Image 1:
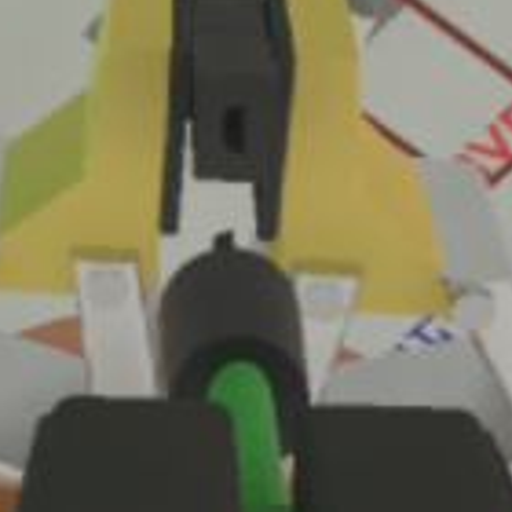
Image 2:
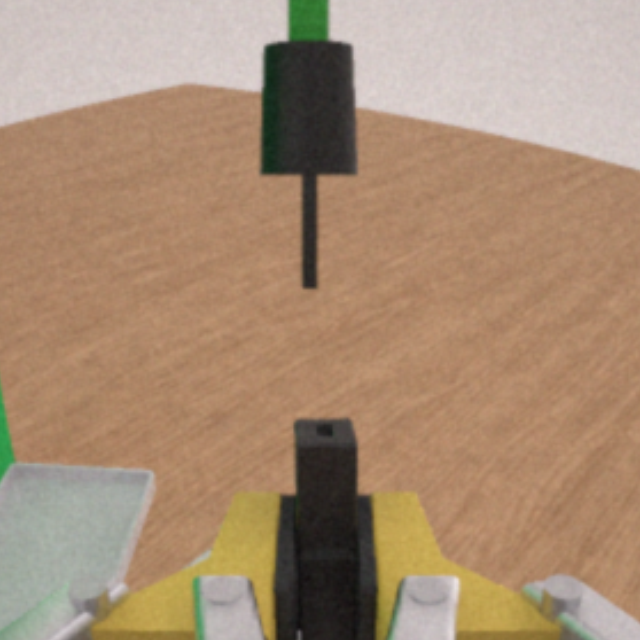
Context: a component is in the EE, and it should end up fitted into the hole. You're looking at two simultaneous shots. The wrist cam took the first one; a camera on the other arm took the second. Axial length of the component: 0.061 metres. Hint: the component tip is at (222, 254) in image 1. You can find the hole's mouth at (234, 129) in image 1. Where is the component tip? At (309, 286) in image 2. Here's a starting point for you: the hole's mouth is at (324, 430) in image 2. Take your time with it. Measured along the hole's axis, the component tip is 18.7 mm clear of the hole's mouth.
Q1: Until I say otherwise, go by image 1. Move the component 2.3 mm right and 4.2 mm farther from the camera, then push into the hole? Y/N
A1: No. That move goes the wrong way. Move the component 2.3 mm right and 4.2 mm closer to the camera. Then slide it straight in.
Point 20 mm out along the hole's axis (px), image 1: (245, 211)
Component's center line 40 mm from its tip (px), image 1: (249, 499)
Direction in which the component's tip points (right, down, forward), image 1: [0.06, -0.27, 0.96]
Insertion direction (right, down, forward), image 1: [0.07, -0.29, 0.95]
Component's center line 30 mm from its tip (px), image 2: (308, 24)
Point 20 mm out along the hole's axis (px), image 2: (323, 270)
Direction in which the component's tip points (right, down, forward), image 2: [0.00, 0.93, 0.38]
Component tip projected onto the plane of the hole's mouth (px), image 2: (311, 442)
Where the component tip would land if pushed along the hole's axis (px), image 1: (214, 174)
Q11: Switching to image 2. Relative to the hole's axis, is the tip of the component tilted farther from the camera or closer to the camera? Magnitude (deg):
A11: Closer, 1°
